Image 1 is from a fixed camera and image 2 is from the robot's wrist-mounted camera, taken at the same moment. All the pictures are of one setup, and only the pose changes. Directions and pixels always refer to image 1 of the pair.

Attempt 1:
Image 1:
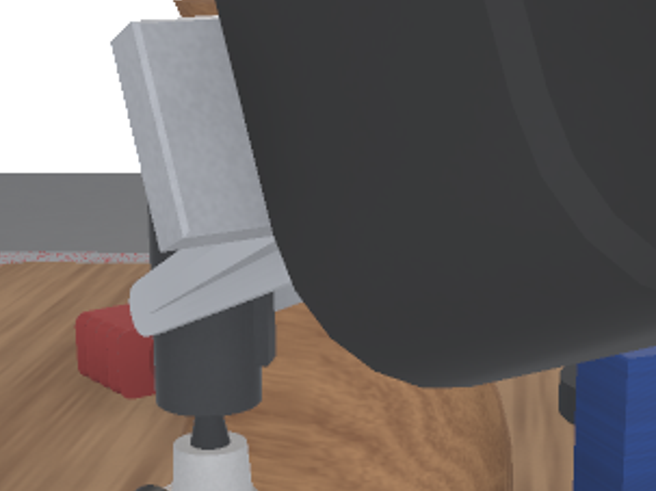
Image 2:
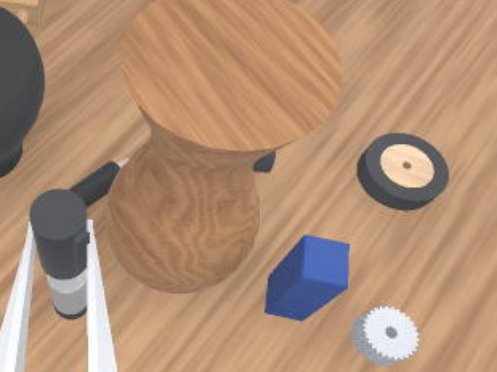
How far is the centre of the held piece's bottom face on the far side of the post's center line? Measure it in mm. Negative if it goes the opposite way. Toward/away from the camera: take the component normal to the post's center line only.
0
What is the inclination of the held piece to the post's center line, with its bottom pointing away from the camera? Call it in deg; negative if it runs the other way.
0
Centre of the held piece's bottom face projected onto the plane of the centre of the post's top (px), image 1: (209, 408)

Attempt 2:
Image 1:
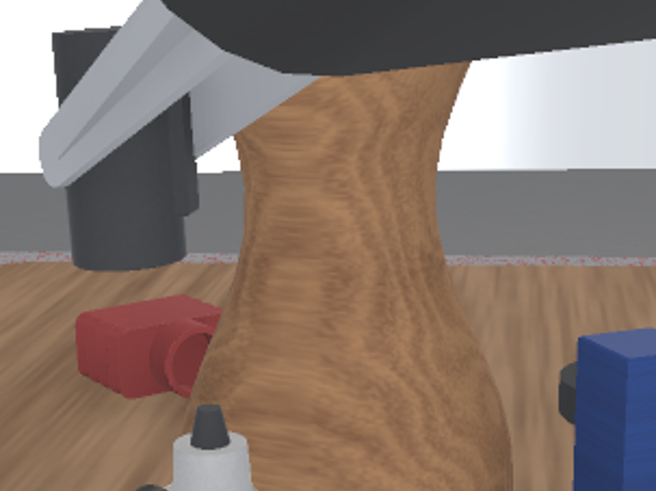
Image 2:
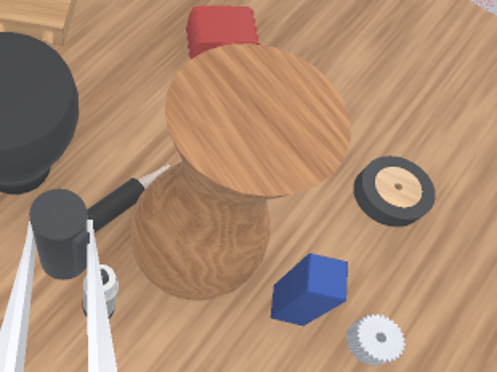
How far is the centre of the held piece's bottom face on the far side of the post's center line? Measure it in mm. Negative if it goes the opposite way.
-11
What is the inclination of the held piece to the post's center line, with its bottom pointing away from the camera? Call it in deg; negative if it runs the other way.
-1
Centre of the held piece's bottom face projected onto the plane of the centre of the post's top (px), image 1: (139, 432)

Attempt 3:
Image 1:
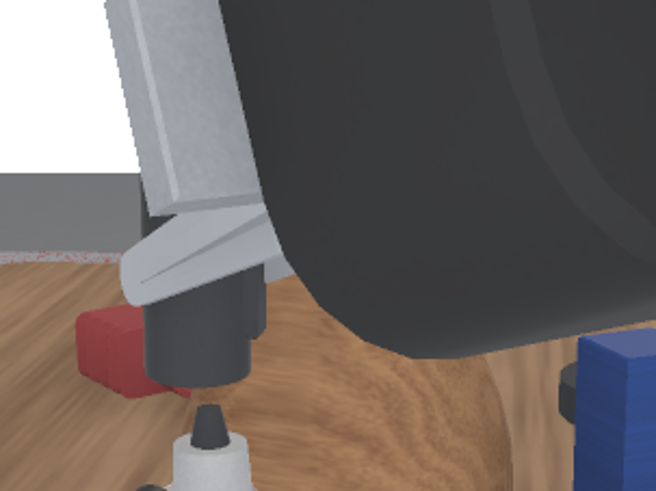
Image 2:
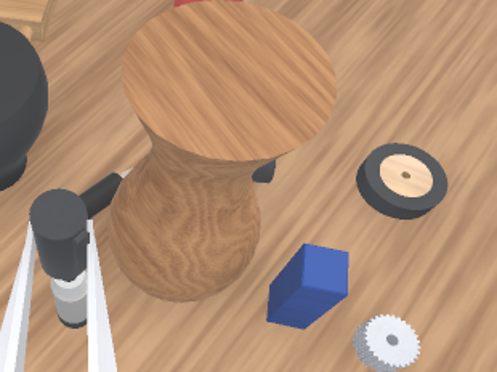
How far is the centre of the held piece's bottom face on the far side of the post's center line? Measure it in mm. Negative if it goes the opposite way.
+1
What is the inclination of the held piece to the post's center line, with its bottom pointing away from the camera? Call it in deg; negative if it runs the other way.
+1
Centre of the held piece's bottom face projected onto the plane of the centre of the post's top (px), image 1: (199, 406)

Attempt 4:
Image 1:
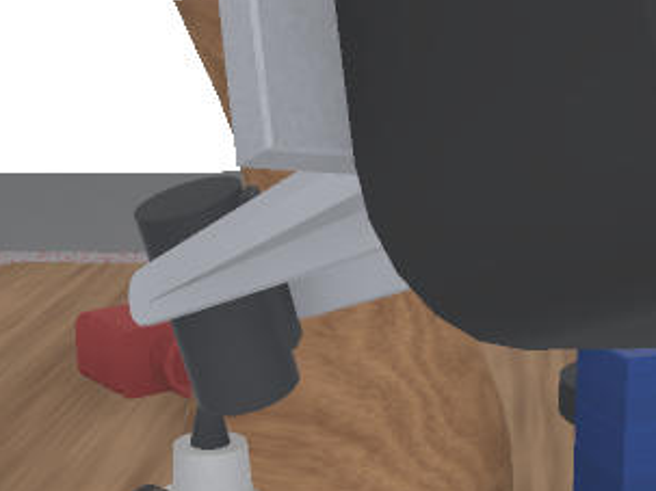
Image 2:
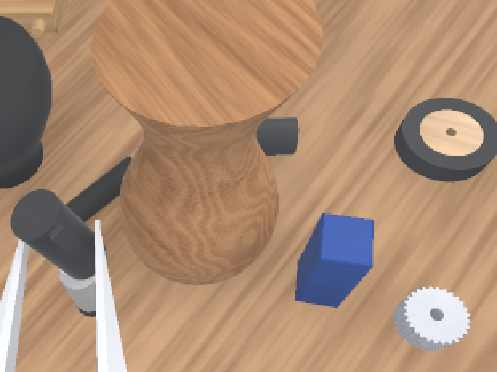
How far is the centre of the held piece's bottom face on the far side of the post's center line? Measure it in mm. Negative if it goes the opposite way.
+1
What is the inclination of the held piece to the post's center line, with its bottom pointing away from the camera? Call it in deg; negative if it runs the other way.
+7
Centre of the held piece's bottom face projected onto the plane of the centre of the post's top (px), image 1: (249, 404)

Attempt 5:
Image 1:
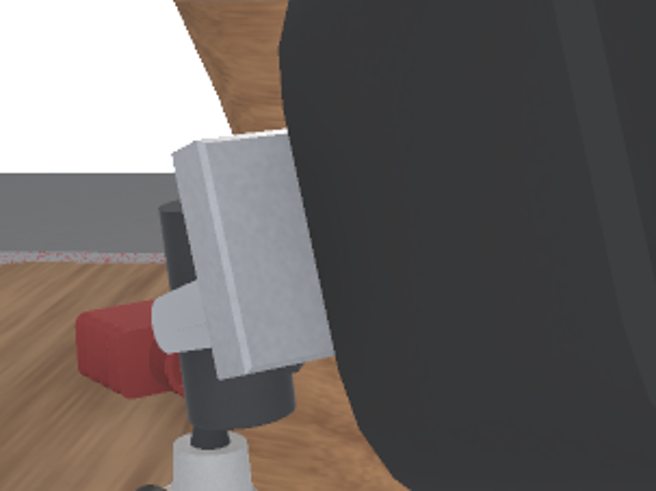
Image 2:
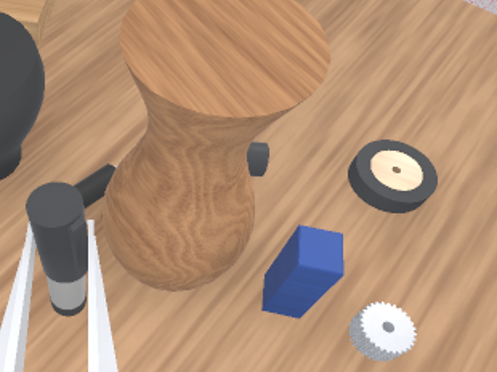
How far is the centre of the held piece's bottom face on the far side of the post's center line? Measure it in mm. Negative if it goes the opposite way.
-7
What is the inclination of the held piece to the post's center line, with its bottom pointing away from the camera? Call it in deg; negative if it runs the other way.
-2
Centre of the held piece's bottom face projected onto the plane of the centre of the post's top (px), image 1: (242, 418)
